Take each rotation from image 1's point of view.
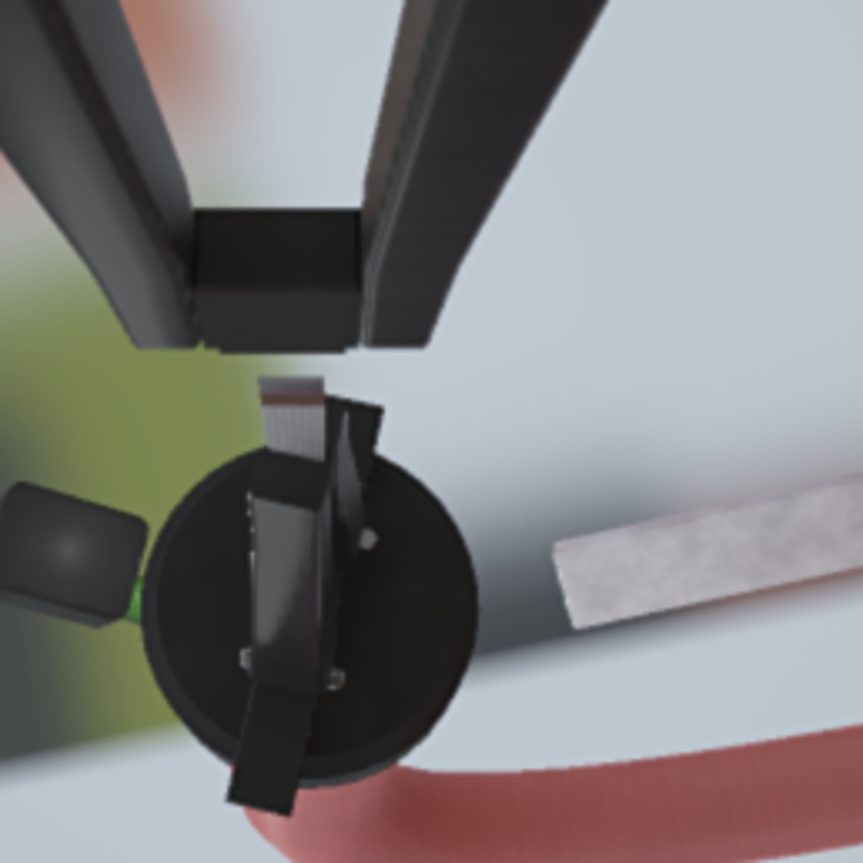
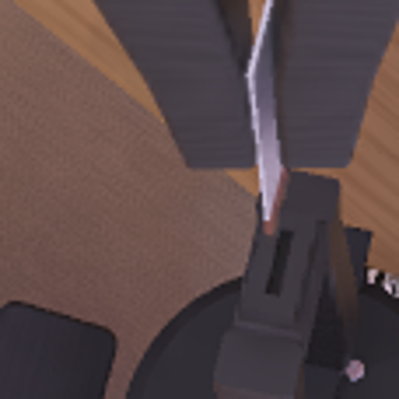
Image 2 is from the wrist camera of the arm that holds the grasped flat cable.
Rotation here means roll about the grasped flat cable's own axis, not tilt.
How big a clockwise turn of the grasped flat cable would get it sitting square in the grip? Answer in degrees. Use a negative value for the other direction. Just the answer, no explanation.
13
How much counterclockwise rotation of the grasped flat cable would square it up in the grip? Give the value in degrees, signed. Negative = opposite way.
-13
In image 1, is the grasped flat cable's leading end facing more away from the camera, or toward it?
toward
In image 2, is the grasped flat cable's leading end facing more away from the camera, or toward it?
away
